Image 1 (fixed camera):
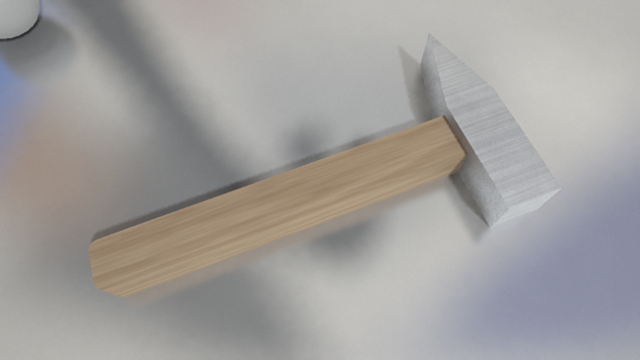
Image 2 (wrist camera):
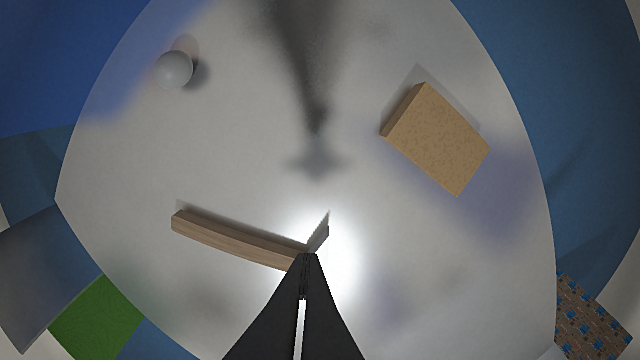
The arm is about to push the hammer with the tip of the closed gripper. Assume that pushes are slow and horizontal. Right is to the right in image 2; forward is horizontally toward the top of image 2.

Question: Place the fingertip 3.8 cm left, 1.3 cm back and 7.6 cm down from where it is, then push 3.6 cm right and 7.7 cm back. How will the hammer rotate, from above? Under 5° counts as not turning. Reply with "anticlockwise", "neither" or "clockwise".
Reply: anticlockwise
